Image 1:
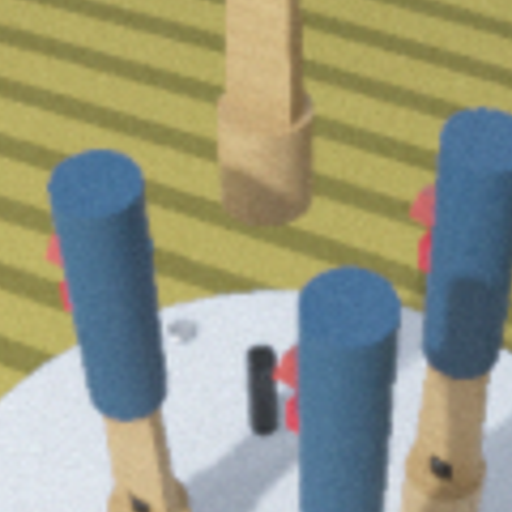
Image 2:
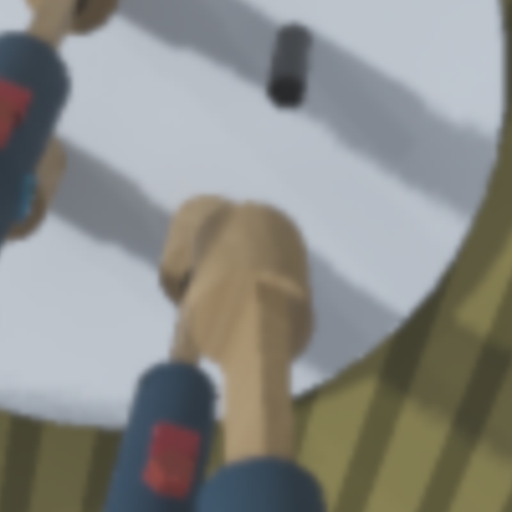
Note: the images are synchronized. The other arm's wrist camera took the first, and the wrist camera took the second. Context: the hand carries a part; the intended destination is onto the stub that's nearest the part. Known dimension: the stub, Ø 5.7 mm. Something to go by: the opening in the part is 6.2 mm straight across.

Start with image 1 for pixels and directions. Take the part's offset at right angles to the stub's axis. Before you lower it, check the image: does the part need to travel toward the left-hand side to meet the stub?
Yes
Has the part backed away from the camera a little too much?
No
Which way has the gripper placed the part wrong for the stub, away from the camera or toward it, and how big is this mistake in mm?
Toward the camera, 2.5 mm.
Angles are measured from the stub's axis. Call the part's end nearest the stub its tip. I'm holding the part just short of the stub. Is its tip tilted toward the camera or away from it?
Toward the camera.
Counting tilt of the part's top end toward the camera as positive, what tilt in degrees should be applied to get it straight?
6°
